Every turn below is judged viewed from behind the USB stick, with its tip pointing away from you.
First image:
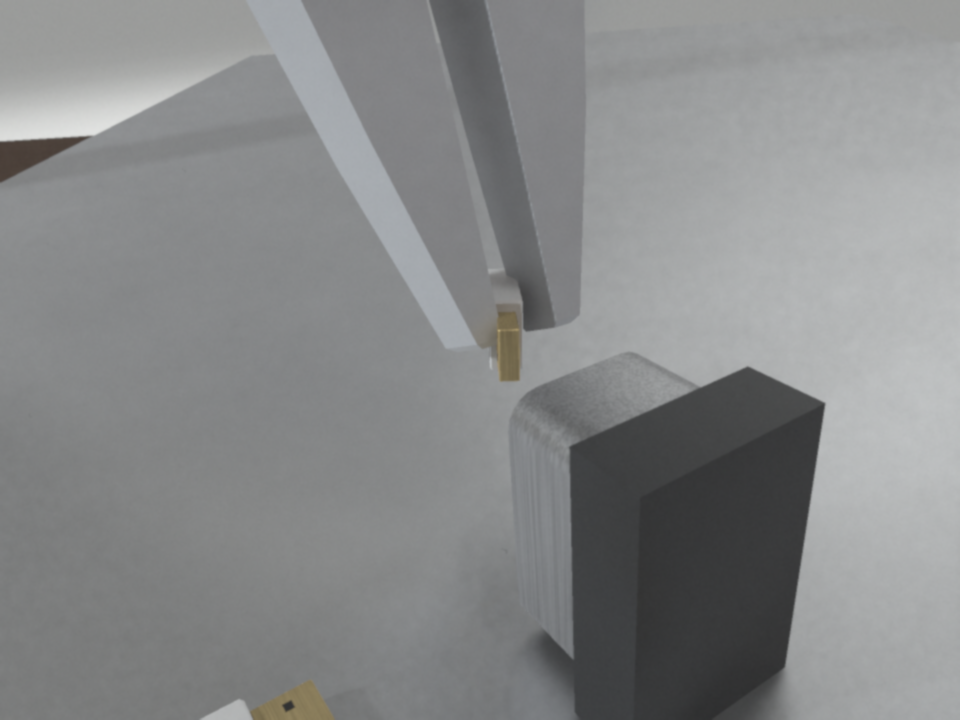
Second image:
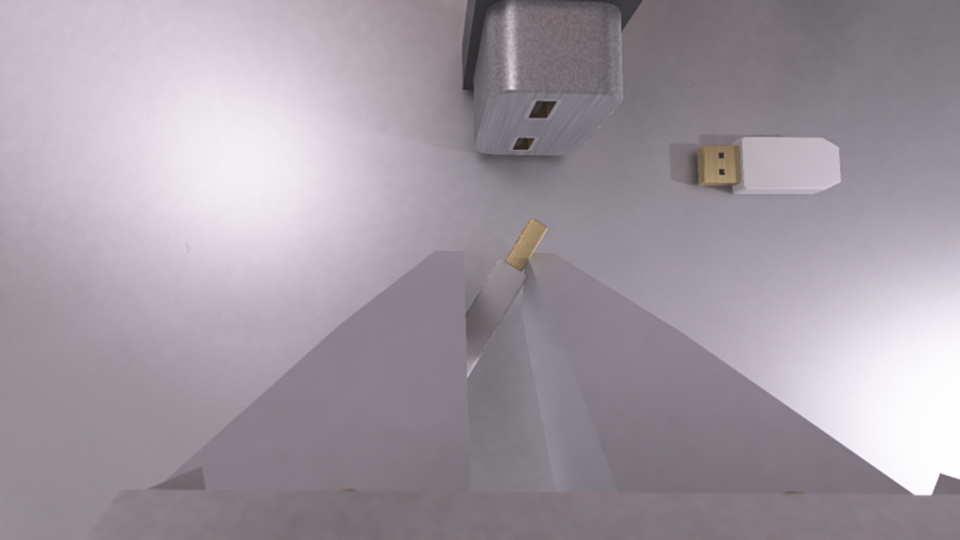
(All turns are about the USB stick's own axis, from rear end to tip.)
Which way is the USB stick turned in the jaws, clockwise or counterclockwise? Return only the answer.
Counterclockwise
